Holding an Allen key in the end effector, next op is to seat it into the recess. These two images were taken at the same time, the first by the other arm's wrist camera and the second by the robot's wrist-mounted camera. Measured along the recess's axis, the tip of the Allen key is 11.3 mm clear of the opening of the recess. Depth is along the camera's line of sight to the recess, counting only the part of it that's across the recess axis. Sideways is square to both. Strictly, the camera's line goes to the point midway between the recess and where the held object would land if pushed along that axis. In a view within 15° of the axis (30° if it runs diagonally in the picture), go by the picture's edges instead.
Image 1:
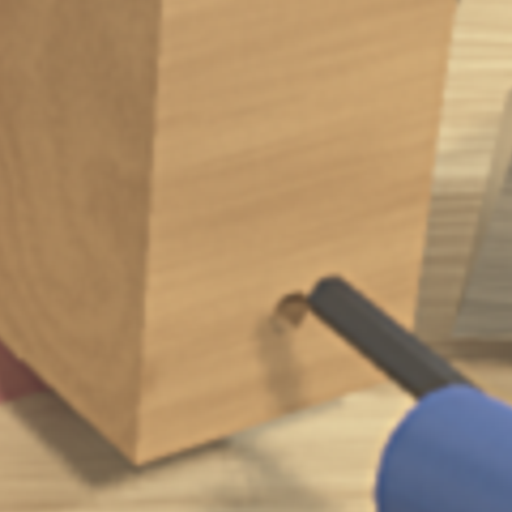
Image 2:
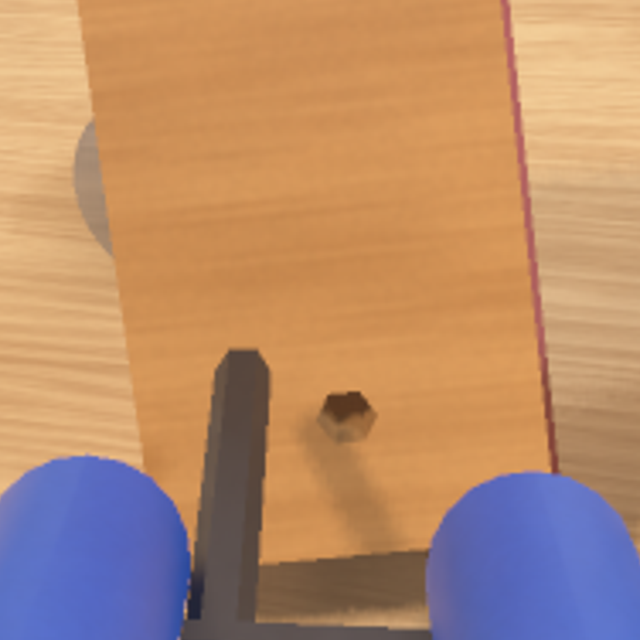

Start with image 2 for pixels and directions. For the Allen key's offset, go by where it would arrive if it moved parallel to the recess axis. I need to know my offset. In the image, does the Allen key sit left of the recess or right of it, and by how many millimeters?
Left of it, 7.4 mm
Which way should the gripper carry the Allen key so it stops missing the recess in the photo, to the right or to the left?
It should carry it to the right.
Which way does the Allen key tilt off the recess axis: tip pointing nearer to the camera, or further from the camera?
nearer
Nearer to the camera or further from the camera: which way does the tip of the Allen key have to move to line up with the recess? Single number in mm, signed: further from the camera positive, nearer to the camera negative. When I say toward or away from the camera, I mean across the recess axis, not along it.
8.6
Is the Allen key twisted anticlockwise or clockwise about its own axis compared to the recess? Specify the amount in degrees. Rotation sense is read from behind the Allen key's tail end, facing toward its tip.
clockwise, 8.2°
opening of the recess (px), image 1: (289, 313)
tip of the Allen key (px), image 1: (323, 292)
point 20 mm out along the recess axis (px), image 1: (434, 426)
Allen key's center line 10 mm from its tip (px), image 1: (399, 355)
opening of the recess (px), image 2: (346, 417)
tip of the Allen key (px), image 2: (243, 369)
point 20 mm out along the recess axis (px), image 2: (346, 561)
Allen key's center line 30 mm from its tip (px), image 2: (219, 632)
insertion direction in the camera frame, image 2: [0.04, -0.19, 0.98]
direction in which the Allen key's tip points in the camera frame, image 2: [0.04, -0.23, 0.97]
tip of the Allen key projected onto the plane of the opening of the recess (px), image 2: (250, 301)
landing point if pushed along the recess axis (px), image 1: (242, 231)
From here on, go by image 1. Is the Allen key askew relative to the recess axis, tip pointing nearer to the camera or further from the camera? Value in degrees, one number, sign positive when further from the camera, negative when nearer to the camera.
-1.4
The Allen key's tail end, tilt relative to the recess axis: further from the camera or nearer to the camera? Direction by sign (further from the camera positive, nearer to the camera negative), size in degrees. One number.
1.4
